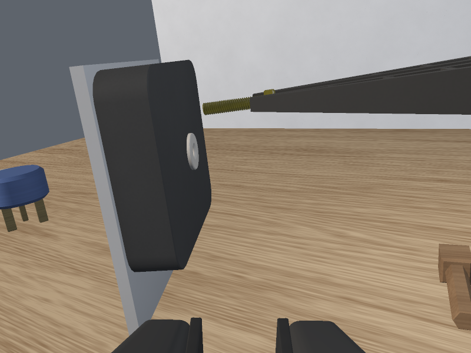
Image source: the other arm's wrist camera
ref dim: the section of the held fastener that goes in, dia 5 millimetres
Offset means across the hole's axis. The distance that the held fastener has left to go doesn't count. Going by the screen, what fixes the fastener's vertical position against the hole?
Bring it lower
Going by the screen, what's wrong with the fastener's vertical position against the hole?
It's high
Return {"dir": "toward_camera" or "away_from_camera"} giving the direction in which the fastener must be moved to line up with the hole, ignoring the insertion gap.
{"dir": "away_from_camera"}
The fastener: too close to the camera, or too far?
Too close
